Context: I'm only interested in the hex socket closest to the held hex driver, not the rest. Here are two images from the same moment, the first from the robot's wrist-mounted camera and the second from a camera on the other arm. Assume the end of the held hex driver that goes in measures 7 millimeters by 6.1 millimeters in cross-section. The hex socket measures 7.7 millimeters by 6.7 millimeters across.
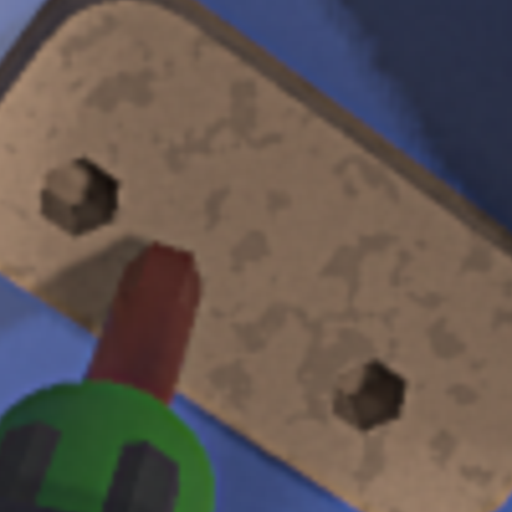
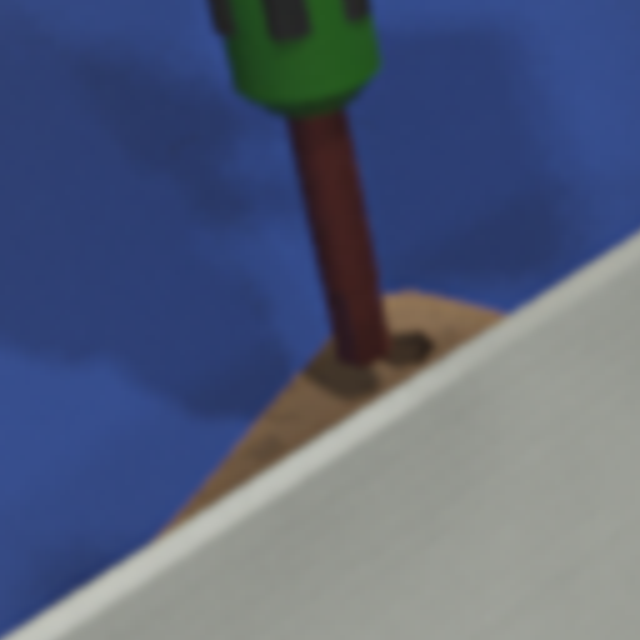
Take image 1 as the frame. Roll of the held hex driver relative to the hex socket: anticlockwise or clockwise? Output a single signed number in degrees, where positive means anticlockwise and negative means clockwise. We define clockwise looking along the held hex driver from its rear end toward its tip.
22

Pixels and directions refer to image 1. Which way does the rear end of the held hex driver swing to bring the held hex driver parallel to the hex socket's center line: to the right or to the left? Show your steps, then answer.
Tip at [164, 275]
30 mm back along its center line: [108, 449]
If it were straight, that would be at [196, 436]
The difference has a component of 88.5 px to the left
At about 14.21 px/mm, that's 88.5 / 14.21 = 6.2 mm
Its rear end leans asin(6.2 / 30) = 12° that way, so its tip points to the right
Answer: Right

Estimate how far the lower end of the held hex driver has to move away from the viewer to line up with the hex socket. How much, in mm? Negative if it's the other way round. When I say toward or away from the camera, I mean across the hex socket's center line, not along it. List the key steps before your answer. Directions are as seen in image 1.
Image 1: tip at [164, 275], hex socket at [79, 197]
Image 2: tip at [365, 355], hex socket at [405, 348]
Let g be the gap along the axis, d the offset away from image 1's camera, and s the offset to the right in image 1
s ≈ 6.3 mm
In image 1 it looks 7.3 mm out along the axis: 0.34 g + 0.94 d - 0.06 s = 7.3
In image 2 it looks -0.2 mm out along the axis: 0.78 g - 0.12 d - 0.62 s = -0.2
Solving: g = 5.7 mm, d = 6.1 mm
Answer: -6.1
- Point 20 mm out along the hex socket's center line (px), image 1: [87, 285]
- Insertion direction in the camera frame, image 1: [0.03, -0.33, 0.95]
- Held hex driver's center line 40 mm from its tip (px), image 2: [298, 30]
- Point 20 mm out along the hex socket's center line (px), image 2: [387, 214]
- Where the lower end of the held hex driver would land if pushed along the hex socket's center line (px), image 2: [371, 392]
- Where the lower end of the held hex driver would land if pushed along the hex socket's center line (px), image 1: [160, 251]

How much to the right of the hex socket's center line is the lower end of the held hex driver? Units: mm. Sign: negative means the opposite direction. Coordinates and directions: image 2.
-4.8
